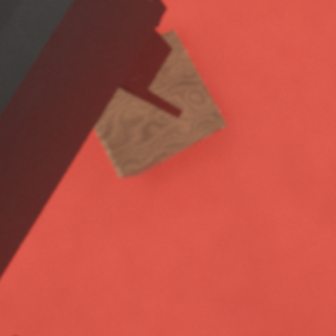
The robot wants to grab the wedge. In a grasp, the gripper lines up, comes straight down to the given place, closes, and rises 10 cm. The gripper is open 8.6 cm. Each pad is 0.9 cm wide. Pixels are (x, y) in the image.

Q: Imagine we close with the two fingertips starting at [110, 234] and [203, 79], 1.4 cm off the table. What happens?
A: It slips out of the fingers as they lift.
